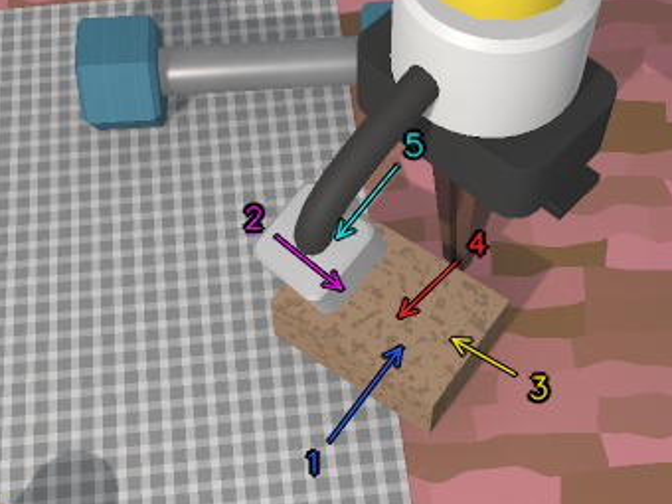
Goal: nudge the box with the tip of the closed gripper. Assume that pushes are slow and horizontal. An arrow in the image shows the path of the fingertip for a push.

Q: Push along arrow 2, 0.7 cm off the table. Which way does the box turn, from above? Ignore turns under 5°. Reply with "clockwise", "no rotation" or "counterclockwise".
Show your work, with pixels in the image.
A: The push goes from (276, 236) to (341, 288).
In the image, it goes mostly right.
The center of mass is at (389, 317). Projected to the push's height, it's at (388, 326).
The push's line passes through the center of mass.
Pushing right, through the center of mass, slides it with almost no turn.
Answer: no rotation
